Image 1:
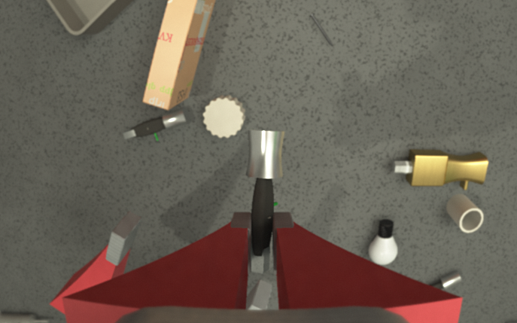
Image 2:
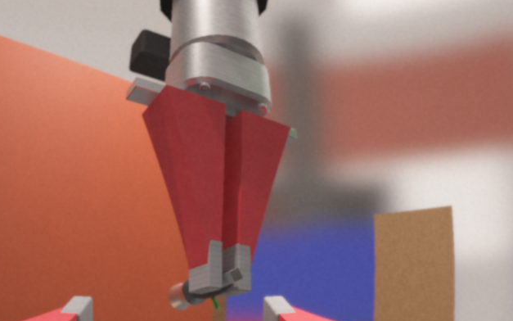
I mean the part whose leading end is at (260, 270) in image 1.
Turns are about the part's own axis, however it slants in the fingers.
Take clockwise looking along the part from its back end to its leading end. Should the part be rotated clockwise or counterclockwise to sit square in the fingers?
counterclockwise

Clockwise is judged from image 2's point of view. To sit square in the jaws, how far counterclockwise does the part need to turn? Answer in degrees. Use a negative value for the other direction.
-27.4

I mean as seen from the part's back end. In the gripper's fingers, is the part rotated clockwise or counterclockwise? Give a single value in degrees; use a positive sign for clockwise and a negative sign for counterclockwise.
27.4
